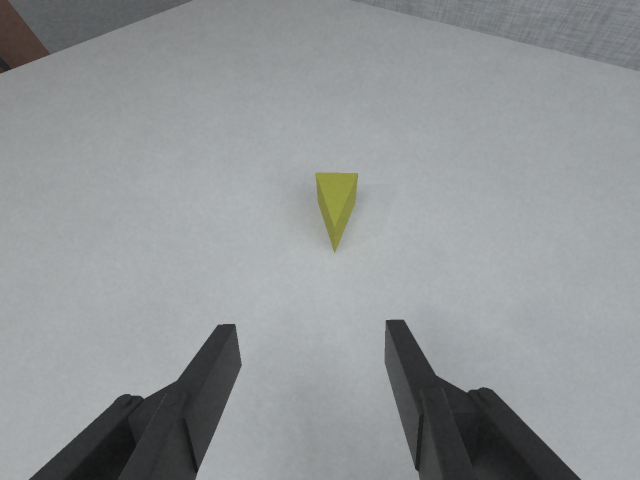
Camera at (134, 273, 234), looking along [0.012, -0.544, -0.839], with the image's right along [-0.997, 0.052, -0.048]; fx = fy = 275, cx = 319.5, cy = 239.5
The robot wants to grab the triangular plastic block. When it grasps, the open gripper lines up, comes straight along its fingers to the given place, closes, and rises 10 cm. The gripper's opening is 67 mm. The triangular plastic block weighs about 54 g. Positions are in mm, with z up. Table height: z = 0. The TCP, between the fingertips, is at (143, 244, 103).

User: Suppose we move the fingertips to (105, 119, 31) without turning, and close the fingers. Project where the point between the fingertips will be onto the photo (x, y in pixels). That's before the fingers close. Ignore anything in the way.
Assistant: (352, 218)

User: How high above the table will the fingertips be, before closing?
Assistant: 31 mm

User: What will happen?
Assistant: It's held firmly, and lifts cleanly.
